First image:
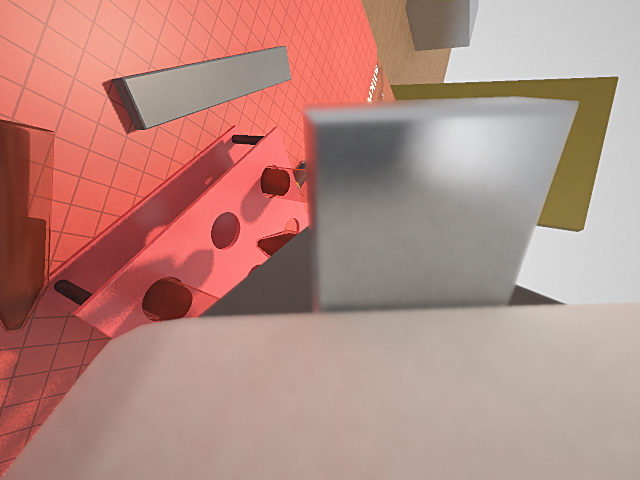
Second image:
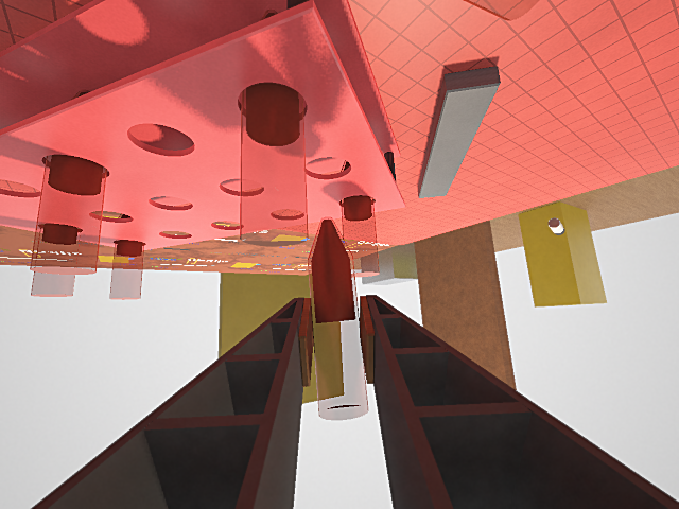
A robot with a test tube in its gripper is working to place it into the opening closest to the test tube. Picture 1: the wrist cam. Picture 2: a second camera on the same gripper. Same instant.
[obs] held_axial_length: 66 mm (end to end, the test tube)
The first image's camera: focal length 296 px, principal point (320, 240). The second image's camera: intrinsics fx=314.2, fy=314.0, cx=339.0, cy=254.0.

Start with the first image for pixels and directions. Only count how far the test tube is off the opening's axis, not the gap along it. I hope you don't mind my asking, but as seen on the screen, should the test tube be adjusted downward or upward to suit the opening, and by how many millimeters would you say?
Upward, 1.5 mm
